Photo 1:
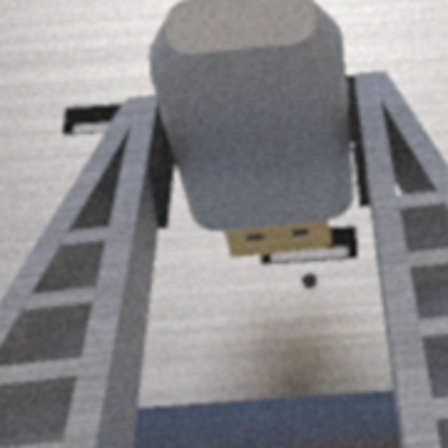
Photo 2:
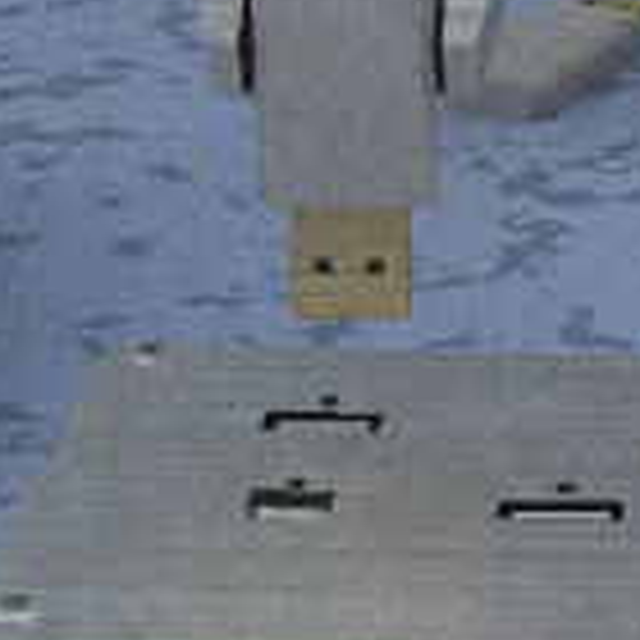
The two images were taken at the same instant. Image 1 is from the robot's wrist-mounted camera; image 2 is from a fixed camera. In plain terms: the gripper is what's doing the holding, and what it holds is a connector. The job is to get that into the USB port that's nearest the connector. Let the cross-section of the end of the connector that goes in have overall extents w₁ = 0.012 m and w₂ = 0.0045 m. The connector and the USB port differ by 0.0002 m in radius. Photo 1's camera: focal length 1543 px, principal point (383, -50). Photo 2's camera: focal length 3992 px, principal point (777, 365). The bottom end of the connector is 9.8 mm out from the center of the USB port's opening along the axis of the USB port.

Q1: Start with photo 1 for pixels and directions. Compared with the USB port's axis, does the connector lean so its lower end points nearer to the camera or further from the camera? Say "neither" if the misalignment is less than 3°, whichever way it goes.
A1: Further

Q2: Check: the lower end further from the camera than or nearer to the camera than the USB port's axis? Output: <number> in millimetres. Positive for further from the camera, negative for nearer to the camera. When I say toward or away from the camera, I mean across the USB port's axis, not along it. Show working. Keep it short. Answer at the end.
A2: Photo 1: lower end at (279, 236), USB port at (308, 244)
Photo 2: lower end at (352, 316), USB port at (322, 421)
Let g be the gap along the axis, d the offset away from photo 1's camera, and s the offset to the right in photo 1
s ≈ -3.4 mm
In photo 1 it looks 1.5 mm out along the axis: 0.54 g + 0.84 d + 0.01 s = 1.5
In photo 2 it looks 10.7 mm out along the axis: 0.93 g - 0.37 d + 0.02 s = 10.7
Solving: g = 9.8 mm, d = -4.5 mm
=> -4.5

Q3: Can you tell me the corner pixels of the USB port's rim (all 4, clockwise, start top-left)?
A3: (259, 231), (357, 225), (358, 258), (259, 265)

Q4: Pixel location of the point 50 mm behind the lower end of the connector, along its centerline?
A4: (241, 23)

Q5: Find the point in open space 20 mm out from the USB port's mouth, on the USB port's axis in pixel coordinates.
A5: (296, 152)

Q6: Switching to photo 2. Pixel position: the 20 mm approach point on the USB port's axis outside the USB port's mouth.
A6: (314, 238)

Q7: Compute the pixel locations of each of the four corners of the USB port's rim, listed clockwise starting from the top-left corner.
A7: (266, 411), (385, 413), (378, 431), (258, 429)

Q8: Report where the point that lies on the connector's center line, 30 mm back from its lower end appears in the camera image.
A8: (344, 28)

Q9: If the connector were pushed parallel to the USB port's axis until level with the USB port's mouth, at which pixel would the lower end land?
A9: (356, 404)

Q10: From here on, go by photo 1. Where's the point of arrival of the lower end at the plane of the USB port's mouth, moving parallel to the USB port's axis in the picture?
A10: (286, 279)

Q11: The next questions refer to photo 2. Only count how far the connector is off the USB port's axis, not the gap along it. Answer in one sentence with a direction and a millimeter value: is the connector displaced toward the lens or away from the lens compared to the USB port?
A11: It is displaced 4.2 mm away from the lens.

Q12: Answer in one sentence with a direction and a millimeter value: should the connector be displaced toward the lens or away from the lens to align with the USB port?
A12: It should be displaced 4.2 mm toward the lens.
